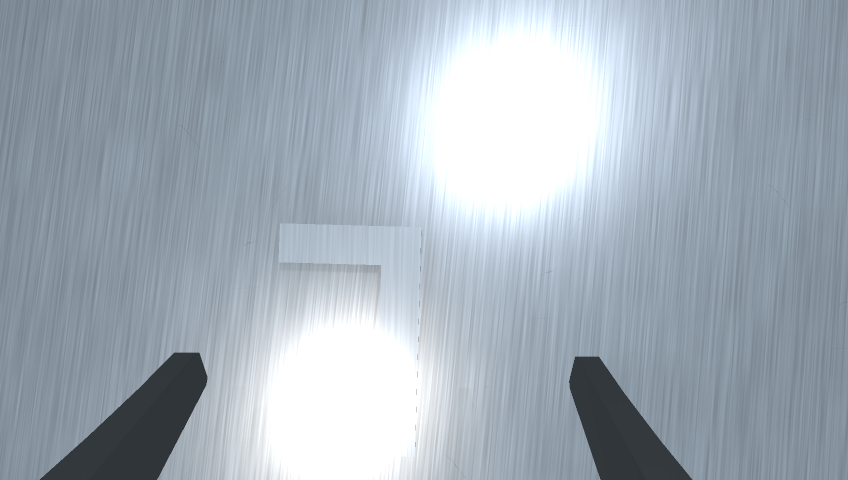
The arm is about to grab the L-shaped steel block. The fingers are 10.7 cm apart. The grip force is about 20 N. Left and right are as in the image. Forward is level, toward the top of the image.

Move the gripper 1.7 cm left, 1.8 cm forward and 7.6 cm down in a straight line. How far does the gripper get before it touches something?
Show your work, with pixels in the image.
Path of the gripper's tip: (387, 367) to (366, 284)
Height above the table: 10.1 cm to 2.5 cm
Nothing is in the way.
Answer: All the way
